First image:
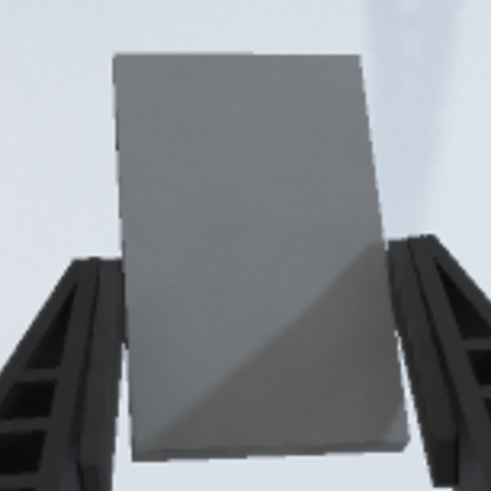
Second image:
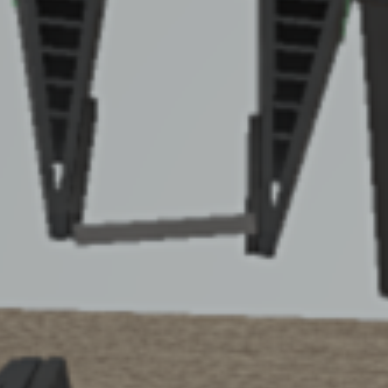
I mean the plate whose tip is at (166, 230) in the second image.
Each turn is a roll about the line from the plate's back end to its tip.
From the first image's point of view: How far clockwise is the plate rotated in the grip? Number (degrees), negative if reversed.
+9
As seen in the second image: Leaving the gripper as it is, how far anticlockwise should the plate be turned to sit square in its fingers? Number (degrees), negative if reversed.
-9
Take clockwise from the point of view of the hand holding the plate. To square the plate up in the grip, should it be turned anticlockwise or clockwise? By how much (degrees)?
9° anticlockwise
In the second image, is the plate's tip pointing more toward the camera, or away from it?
Toward
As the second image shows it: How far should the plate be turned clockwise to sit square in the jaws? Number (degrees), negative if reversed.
+9
